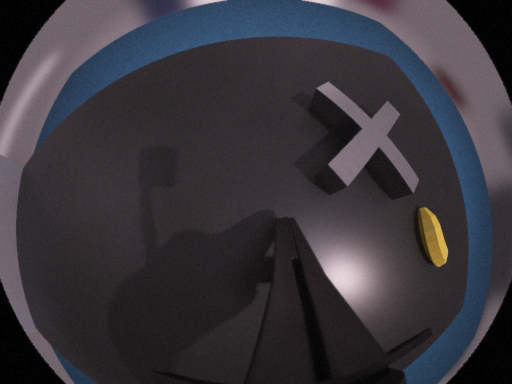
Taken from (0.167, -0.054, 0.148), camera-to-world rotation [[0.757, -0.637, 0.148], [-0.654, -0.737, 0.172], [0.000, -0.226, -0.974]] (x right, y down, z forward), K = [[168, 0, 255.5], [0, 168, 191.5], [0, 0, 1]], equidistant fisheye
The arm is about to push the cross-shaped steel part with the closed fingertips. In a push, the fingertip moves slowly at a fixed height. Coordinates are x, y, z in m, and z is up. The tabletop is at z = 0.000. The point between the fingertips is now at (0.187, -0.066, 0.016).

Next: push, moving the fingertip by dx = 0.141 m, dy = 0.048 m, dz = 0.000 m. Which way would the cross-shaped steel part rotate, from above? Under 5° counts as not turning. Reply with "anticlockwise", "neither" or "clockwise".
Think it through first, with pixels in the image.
The push goes from (284, 224) to (340, 106).
In the image, it goes mostly up.
The center of mass is at (366, 140).
The push's line passes left of the center of mass.
Pushing up, left of the center of mass, turns it clockwise.
Answer: clockwise
